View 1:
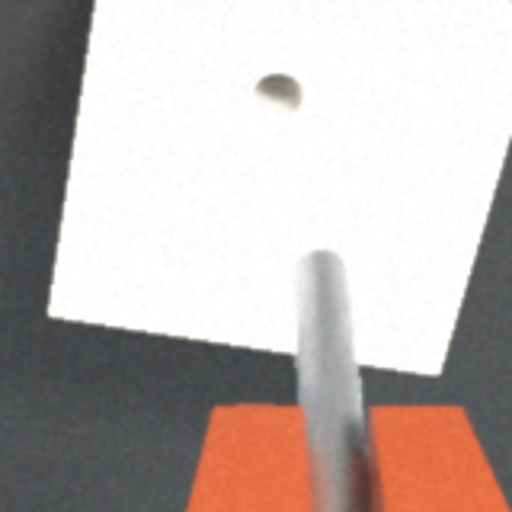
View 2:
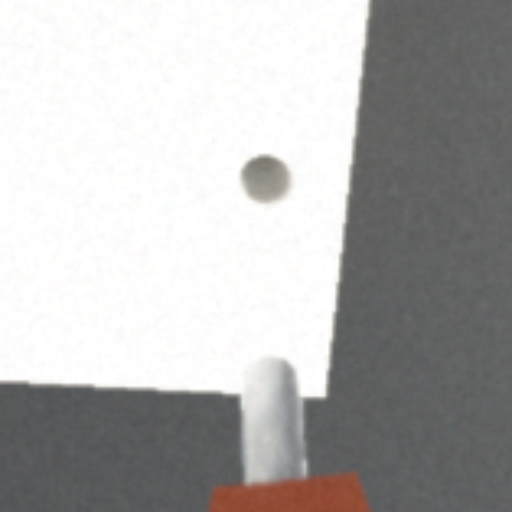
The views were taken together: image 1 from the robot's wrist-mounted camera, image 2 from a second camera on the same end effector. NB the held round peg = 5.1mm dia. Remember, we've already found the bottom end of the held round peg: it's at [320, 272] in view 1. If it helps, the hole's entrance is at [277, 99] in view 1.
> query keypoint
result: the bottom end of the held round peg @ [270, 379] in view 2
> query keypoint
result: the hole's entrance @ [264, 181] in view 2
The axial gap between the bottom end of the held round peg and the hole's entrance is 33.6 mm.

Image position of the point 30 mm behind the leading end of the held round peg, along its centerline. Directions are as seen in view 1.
[335, 477]

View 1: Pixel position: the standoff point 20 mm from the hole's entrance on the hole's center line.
[281, 191]

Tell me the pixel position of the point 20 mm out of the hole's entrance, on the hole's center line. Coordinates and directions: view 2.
[270, 273]

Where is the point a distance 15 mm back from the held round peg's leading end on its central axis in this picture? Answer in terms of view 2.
[275, 475]

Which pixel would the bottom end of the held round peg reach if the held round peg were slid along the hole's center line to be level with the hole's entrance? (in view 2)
[259, 210]

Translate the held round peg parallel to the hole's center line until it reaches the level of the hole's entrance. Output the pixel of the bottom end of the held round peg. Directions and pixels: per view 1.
[307, 105]

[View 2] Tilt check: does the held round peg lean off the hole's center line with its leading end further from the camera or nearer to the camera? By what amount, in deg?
0°

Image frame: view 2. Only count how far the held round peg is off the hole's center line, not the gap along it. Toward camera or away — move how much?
3 mm toward the camera.

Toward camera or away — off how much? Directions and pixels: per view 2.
3 mm away from the camera.

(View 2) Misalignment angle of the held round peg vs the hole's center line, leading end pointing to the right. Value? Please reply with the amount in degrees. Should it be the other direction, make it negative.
0
